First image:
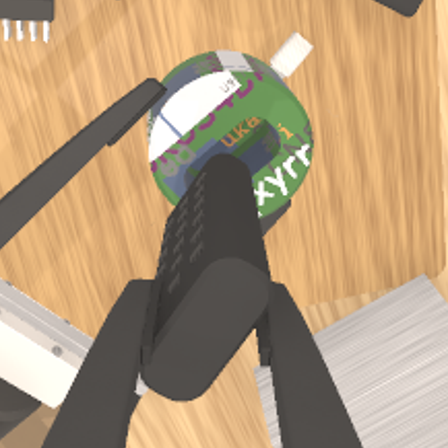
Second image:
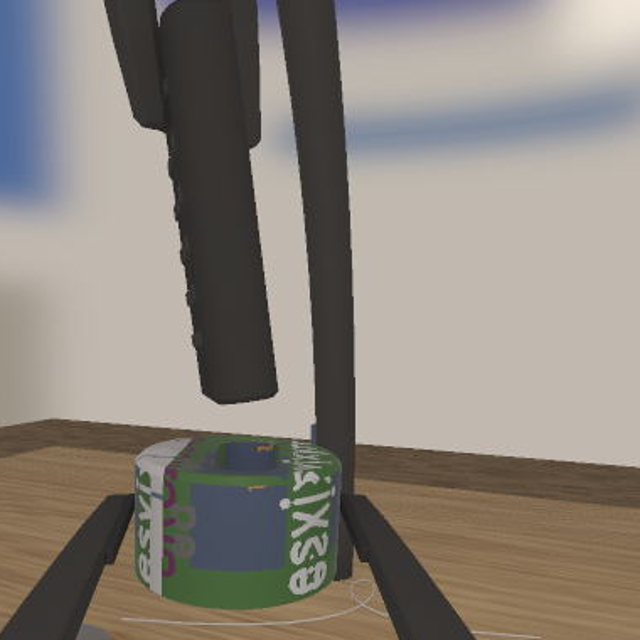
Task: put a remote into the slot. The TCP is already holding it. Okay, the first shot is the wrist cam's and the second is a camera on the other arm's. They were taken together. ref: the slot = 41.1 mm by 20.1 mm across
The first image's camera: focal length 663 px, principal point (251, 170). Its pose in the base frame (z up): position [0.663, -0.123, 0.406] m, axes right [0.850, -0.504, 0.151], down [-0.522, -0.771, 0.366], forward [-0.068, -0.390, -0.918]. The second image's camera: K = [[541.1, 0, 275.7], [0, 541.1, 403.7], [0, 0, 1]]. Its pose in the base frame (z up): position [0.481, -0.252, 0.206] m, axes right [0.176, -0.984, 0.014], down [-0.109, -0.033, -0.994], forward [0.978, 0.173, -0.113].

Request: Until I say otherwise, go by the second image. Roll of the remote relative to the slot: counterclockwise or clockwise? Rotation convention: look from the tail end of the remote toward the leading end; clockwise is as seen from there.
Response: counterclockwise
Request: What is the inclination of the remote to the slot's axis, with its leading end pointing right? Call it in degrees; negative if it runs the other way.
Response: +9
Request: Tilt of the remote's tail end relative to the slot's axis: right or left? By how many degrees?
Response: 9° left
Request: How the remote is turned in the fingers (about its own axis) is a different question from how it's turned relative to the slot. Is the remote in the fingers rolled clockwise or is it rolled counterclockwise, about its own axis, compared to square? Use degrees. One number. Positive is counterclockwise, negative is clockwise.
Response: -32
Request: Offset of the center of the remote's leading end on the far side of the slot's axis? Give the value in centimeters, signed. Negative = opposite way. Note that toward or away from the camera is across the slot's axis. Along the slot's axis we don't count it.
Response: -1.29
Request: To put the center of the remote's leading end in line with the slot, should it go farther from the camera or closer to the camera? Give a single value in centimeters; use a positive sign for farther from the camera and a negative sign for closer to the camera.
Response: +1.29
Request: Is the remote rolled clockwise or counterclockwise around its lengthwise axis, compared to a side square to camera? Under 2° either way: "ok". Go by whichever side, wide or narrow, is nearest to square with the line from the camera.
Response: counterclockwise
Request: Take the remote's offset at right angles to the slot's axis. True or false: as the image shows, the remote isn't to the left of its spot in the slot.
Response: False
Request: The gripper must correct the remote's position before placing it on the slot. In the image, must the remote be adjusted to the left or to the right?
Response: To the right
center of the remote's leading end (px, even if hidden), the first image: (208, 200)
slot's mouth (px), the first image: (232, 161)
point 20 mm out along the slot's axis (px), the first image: (240, 182)
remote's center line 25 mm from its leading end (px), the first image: (207, 225)
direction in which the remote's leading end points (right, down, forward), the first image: [-0.06, -0.28, 0.96]
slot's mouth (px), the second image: (247, 454)
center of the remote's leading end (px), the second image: (237, 396)
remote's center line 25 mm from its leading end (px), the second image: (226, 306)
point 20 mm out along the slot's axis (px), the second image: (249, 389)
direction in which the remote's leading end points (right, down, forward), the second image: [0.12, 0.99, 0.12]
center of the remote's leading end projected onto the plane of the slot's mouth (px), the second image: (236, 463)
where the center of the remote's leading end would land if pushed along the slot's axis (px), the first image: (202, 179)
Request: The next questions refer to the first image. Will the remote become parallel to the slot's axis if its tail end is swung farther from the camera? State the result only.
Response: yes
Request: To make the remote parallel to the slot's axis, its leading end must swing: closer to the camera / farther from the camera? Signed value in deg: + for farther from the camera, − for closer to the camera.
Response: -8
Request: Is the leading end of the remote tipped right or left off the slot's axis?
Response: right
